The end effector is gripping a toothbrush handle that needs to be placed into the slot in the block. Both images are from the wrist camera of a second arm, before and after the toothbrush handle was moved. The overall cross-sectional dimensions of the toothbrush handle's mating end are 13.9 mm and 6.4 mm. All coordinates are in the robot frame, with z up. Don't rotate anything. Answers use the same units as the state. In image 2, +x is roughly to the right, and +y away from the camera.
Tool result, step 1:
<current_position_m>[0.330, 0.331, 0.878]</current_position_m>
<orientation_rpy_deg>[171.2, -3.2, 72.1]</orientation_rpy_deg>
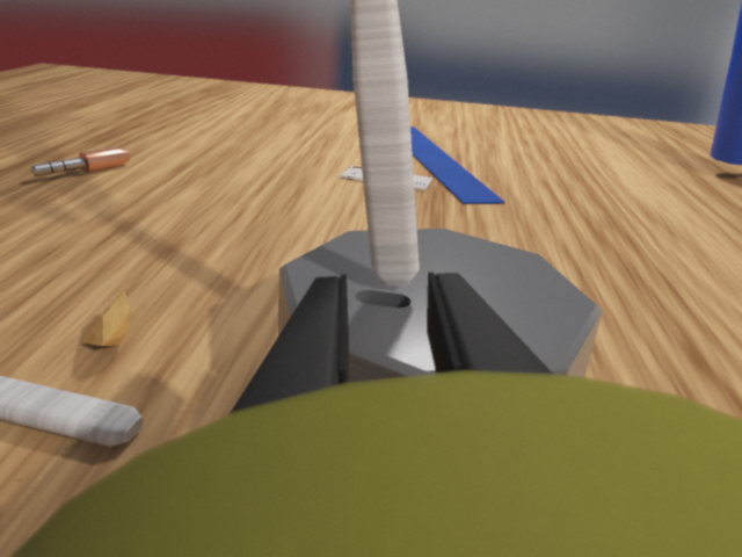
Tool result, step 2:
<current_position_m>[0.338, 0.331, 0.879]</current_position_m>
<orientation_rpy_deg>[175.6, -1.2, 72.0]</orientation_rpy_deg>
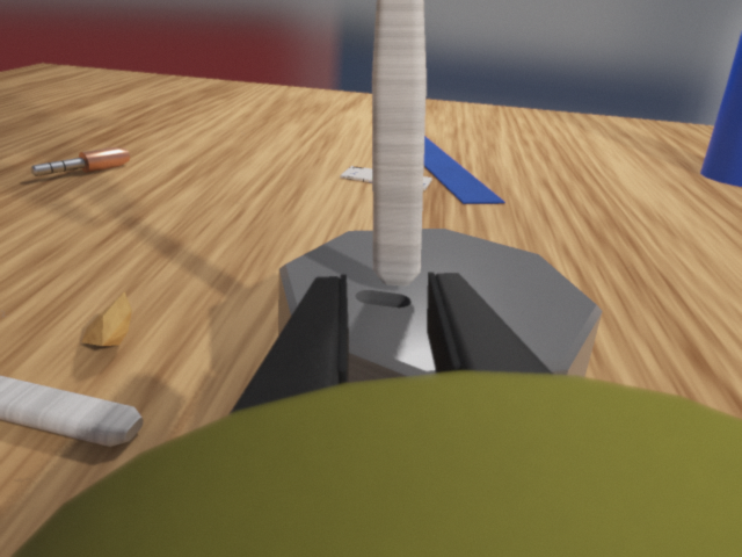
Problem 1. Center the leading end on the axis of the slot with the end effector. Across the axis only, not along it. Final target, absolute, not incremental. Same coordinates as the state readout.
[0.335, 0.326, 0.879]
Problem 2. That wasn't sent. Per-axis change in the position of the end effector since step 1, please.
[0.008, 0.000, 0.001]
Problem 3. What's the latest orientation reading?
[175.6, -1.2, 72.0]
